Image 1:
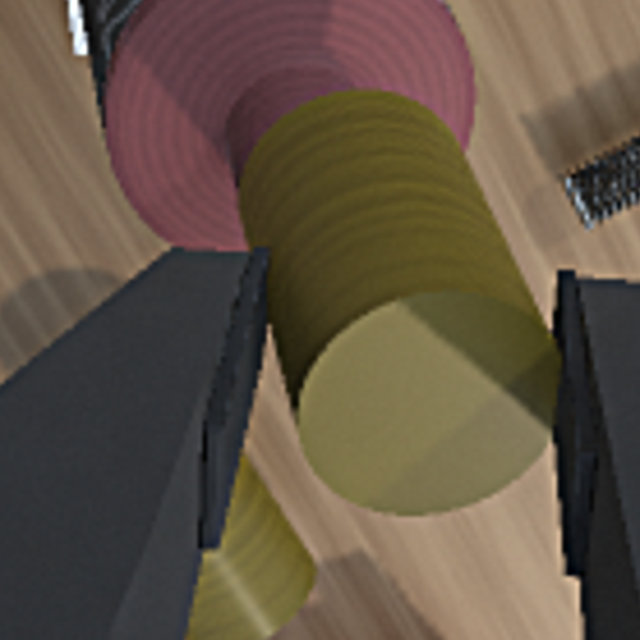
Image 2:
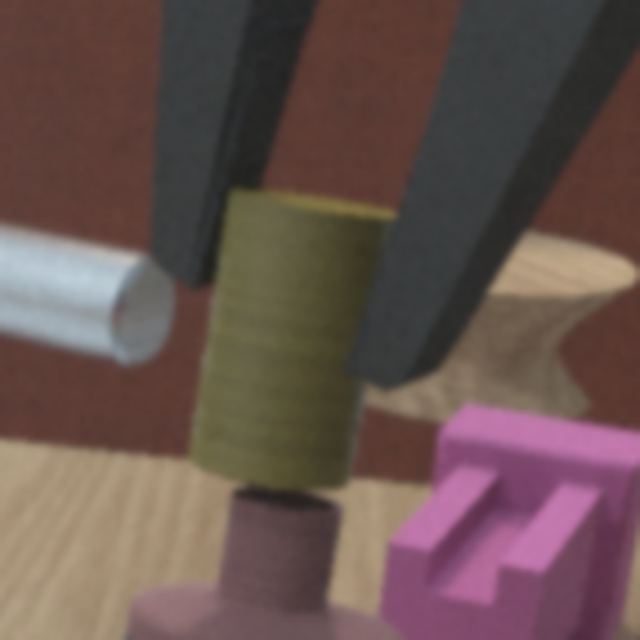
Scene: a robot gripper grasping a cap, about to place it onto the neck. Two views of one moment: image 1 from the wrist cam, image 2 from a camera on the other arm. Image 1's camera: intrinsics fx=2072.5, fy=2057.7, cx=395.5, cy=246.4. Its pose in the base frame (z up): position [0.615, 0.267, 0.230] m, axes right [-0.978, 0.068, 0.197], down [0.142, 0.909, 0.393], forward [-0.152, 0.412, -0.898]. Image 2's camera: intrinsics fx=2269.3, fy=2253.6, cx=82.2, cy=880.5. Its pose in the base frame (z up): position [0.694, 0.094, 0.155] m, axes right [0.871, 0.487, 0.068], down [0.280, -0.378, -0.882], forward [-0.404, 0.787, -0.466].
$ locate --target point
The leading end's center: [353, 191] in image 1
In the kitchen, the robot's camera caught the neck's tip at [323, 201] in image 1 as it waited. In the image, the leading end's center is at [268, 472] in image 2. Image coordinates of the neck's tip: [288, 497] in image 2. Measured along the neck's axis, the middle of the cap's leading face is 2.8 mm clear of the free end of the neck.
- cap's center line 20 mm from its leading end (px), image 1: [401, 322]
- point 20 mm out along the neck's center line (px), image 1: [370, 330]
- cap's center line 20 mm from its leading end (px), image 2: [298, 301]
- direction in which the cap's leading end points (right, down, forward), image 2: [-0.14, 0.92, 0.36]
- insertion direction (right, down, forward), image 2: [-0.13, 0.92, 0.36]
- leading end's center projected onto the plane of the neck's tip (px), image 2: [265, 496]
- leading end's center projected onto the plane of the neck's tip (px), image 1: [346, 175]
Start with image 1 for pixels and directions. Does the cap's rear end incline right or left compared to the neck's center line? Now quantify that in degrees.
0°
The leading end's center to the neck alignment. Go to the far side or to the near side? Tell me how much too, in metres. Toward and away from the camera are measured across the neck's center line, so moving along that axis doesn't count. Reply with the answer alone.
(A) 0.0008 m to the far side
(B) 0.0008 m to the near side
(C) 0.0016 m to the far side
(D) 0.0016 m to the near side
C
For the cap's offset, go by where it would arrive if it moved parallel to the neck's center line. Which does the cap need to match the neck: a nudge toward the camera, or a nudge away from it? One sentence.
It needs a nudge away from the camera.
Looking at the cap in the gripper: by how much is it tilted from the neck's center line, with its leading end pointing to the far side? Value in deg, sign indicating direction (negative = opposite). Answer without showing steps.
0
